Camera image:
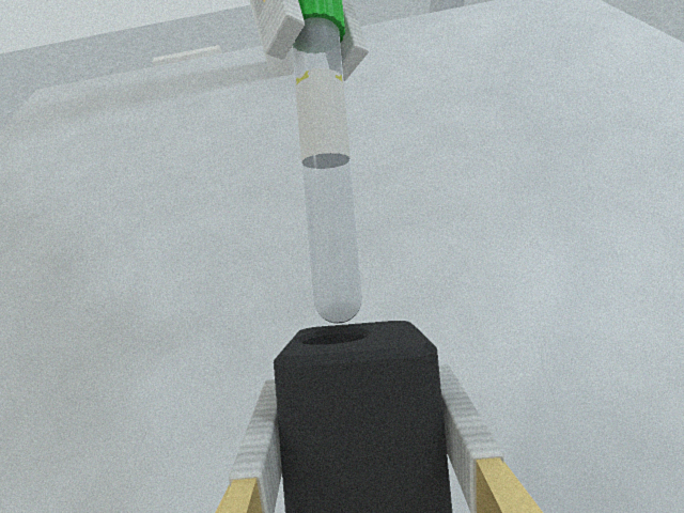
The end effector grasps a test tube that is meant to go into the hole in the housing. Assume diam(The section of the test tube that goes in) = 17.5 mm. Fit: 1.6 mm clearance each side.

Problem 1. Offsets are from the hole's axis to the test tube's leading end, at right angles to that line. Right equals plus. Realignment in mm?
-2 mm
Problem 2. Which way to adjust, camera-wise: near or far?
Near.
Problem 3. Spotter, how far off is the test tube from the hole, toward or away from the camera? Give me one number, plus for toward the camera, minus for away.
-13 mm
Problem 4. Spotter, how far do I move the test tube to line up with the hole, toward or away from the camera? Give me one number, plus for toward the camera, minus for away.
+13 mm
